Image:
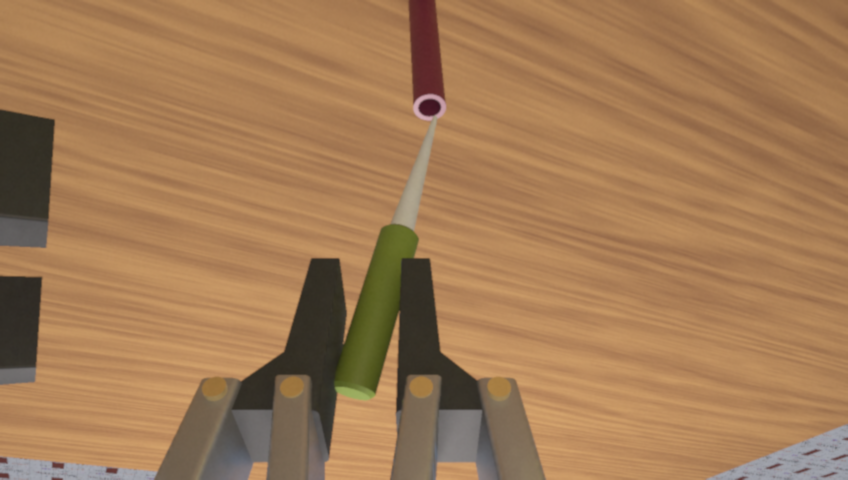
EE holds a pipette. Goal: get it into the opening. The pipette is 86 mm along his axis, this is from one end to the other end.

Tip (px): x=435, y=117
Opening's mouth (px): x=429, y=107
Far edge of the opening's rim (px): x=430, y=116
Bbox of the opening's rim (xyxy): [418, 98, 441, 116]
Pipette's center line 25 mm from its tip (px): x=415, y=184
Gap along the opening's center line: 11 mm
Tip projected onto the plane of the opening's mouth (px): x=433, y=93
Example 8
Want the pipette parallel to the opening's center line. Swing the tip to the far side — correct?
Yes
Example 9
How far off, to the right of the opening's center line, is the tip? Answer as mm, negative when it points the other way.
1
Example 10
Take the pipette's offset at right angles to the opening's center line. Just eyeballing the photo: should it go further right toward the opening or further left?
It should go further left.
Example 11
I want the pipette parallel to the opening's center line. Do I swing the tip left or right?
Left
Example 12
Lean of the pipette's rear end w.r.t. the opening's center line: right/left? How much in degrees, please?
16° left
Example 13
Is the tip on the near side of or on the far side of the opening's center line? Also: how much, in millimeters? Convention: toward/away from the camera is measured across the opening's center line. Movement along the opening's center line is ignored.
5 mm to the near side
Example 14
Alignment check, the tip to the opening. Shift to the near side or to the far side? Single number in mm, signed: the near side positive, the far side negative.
-5
